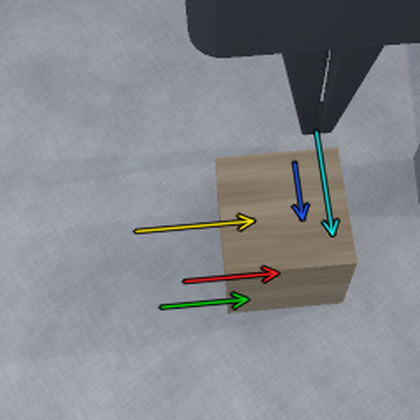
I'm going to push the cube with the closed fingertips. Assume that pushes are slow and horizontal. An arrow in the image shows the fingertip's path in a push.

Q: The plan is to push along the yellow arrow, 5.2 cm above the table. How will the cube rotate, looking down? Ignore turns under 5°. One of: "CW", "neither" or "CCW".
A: neither
